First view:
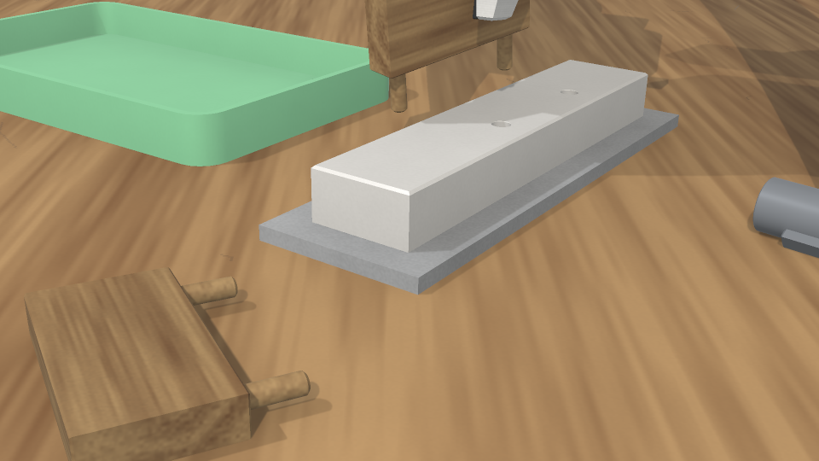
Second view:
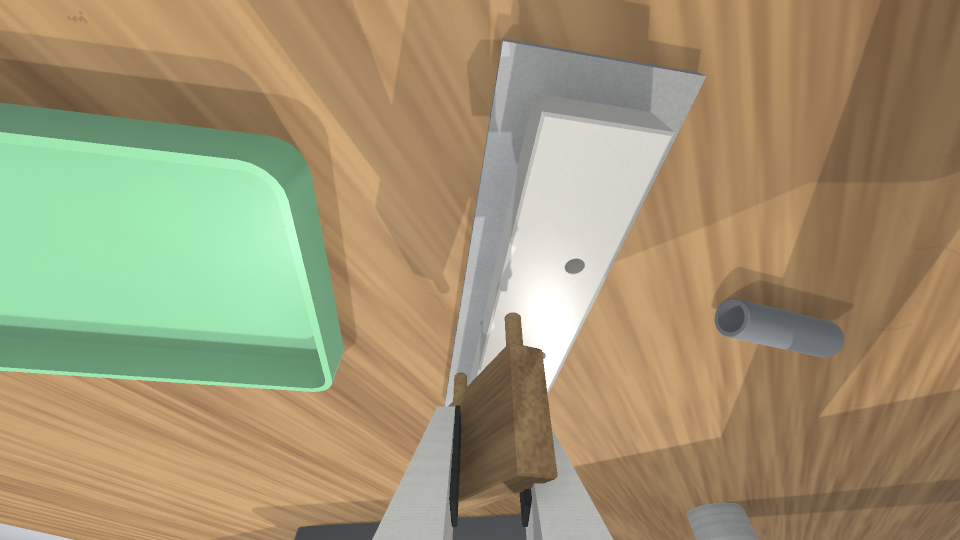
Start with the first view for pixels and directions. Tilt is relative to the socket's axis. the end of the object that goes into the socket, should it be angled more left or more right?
left
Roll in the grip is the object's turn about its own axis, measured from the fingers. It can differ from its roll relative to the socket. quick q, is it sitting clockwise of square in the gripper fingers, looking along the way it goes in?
yes
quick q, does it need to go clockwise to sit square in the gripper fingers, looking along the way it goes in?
no
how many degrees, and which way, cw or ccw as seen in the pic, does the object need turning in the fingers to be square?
23° ccw
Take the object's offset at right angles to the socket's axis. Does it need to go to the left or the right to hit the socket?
right
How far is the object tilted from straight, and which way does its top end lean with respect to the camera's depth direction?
8 degrees, top end toward the camera
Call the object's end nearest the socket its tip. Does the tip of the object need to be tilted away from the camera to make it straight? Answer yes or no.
no
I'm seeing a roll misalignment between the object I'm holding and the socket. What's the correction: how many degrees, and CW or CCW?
15° CCW
